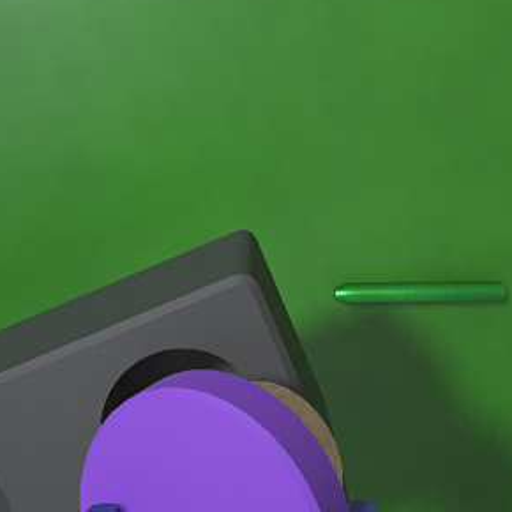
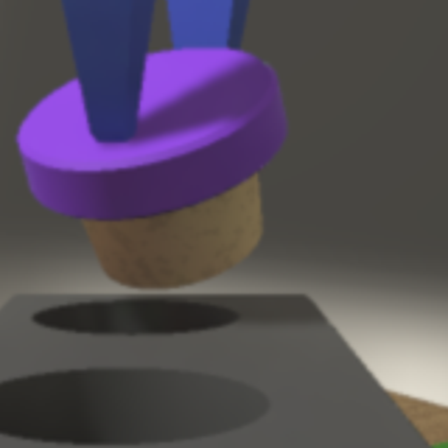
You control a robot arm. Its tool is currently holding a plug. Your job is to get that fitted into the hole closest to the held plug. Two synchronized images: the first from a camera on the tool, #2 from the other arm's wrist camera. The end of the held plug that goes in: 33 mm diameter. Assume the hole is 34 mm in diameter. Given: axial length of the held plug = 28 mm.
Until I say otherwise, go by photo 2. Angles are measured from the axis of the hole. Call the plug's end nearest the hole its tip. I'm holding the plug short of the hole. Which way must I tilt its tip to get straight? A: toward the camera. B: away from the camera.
A
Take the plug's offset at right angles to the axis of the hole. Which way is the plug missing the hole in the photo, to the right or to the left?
It's missing it to the right.
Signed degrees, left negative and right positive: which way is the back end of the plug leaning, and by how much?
-13°
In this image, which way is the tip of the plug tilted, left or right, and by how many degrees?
Right, 13 degrees
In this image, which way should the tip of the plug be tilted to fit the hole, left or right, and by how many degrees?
Left, 13 degrees
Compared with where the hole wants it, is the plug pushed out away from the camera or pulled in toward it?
Pushed out
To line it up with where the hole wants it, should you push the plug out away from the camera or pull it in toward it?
Pull in
